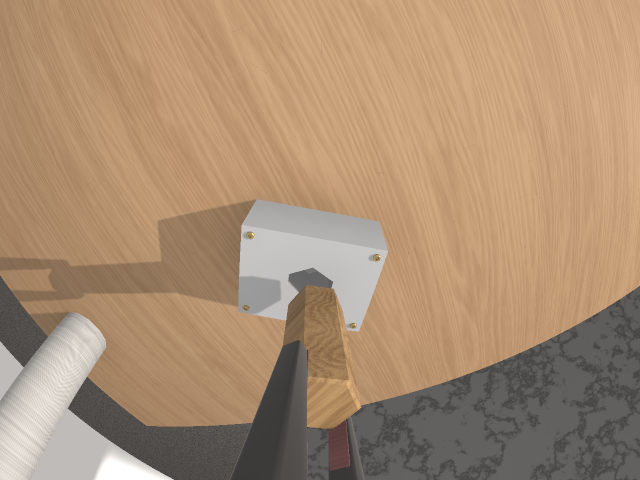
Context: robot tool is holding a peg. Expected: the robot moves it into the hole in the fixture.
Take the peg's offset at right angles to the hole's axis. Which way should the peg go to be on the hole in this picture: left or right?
left
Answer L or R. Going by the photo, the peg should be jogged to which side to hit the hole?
L
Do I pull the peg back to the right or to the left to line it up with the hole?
left
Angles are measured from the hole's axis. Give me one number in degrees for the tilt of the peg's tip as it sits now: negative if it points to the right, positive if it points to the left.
+3°
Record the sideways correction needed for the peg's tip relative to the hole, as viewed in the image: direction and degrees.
Right, 3°
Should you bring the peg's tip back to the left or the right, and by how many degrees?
The right, 3°
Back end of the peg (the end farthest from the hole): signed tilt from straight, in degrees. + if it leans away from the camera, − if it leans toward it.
-13°
